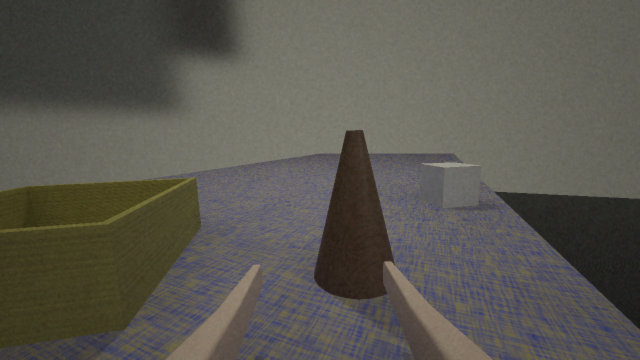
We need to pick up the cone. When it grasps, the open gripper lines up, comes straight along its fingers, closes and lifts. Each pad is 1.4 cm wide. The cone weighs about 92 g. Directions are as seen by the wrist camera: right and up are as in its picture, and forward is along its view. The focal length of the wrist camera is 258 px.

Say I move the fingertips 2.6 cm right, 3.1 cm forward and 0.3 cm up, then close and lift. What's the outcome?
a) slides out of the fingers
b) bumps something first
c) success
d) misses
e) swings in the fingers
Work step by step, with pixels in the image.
Open fingertips: (311, 252) and (410, 250)
Their height above the table: 3.2 cm
Way in: clear.
Between the pads: nothing. They close 0.1 cm short of it.
Answer: d
